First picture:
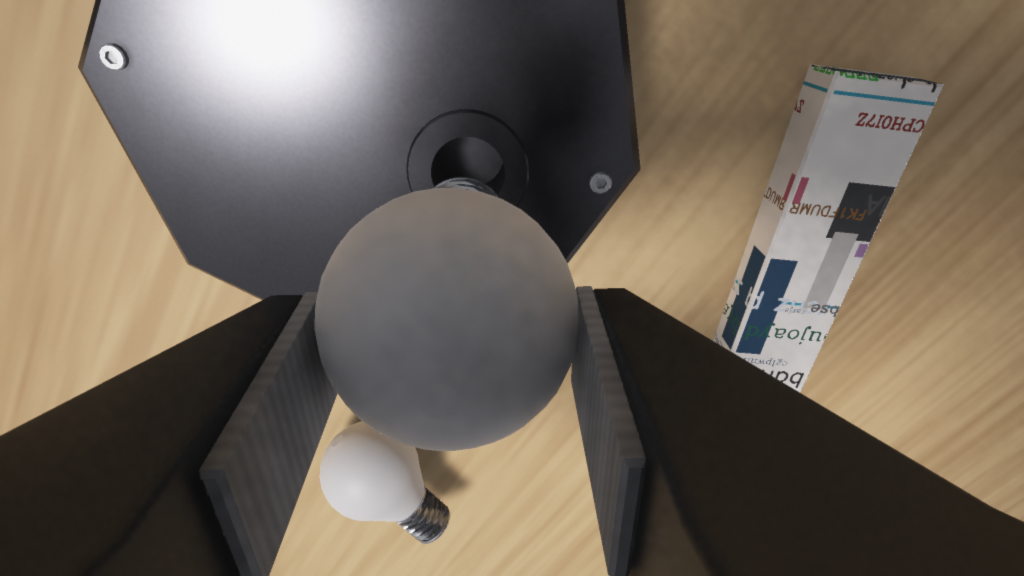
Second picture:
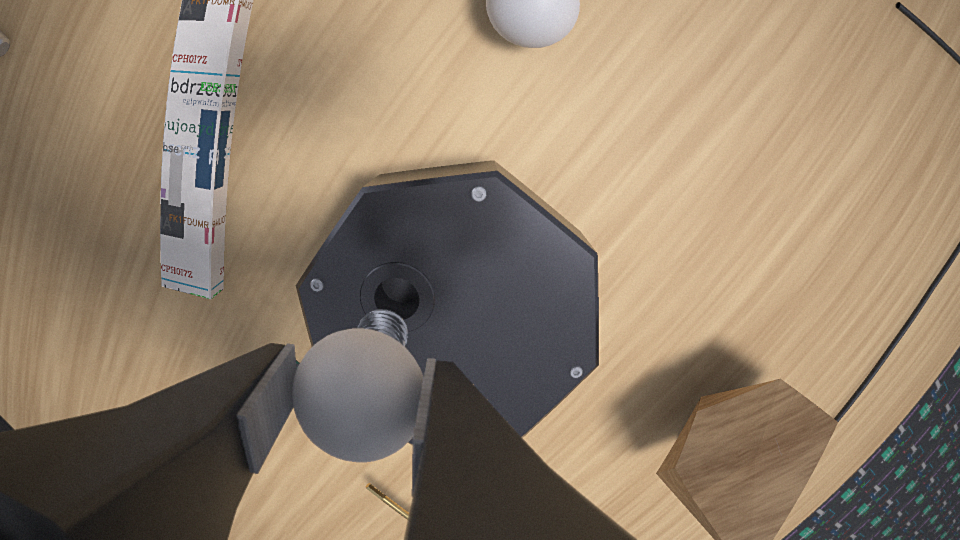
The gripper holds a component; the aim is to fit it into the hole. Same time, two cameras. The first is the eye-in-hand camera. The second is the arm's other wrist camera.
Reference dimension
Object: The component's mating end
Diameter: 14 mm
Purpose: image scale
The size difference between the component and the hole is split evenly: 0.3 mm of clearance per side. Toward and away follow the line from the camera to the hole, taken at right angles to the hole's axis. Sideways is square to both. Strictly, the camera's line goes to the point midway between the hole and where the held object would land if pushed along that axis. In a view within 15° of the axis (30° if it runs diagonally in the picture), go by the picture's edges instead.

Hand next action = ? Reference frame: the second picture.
It's lined up and straight, so push it straight in.
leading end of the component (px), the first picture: [463, 216]
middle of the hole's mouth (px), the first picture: [467, 174]
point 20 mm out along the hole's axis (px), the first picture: [463, 210]
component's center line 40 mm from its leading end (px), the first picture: [444, 364]
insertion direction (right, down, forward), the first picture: [-0.03, -0.50, 0.87]
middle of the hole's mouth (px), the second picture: [396, 299]
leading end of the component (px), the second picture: [383, 331]
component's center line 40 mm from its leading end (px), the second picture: [350, 419]
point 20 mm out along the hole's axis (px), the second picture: [385, 327]
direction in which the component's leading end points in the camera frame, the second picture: [0.01, -0.34, 0.94]
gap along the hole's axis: 22.3 mm
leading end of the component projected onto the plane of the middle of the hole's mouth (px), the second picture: [396, 299]
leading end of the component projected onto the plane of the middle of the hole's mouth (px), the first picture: [468, 174]
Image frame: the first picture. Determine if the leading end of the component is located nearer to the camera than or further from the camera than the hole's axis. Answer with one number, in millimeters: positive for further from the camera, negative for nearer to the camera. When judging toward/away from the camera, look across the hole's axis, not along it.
+0.1
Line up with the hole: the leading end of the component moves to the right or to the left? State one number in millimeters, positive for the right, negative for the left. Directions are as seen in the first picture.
-0.2
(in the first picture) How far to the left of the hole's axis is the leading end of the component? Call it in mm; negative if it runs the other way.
-0.2
